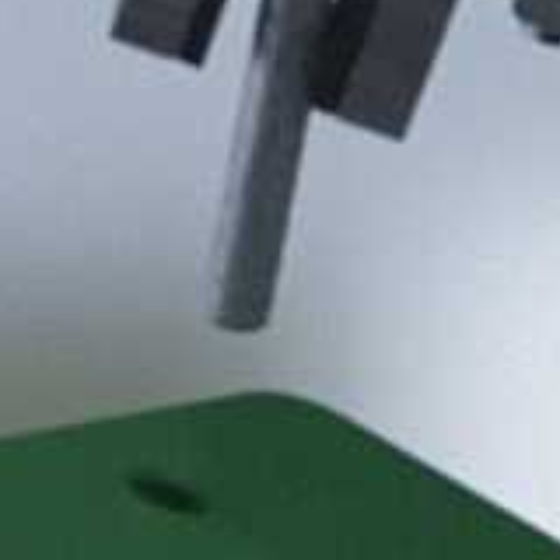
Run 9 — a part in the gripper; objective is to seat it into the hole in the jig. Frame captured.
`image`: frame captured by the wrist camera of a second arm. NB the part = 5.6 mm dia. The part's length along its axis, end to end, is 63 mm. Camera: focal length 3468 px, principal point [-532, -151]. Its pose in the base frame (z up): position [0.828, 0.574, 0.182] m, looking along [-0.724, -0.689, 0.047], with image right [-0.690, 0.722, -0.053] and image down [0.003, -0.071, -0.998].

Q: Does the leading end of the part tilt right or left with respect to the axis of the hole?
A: right

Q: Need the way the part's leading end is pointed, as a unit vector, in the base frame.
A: [-0.09, -0.33, -0.94]

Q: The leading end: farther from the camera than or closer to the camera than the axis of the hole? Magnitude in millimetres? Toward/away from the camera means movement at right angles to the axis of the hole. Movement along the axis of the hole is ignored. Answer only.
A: 9 mm farther

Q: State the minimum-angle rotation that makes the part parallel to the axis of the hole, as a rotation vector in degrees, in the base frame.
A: [-5, -3, 1]

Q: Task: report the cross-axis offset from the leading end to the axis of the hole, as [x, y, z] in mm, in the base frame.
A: [8.8, 3.2, -1.8]

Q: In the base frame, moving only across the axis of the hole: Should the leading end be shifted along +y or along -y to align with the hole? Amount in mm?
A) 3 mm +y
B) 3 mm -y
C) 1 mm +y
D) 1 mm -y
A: A

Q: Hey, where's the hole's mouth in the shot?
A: [171, 490]

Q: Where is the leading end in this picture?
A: [233, 322]

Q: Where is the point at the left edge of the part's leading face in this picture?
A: [206, 316]

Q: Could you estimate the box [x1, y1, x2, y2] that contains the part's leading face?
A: [206, 311, 261, 333]

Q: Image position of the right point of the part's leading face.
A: [260, 328]

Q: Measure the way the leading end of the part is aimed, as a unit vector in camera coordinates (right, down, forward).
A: [-0.12, 0.96, 0.25]

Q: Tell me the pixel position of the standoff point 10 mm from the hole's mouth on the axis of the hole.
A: [206, 376]

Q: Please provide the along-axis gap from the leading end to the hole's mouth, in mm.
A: 12

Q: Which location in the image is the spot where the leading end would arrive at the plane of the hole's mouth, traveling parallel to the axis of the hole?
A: [194, 451]
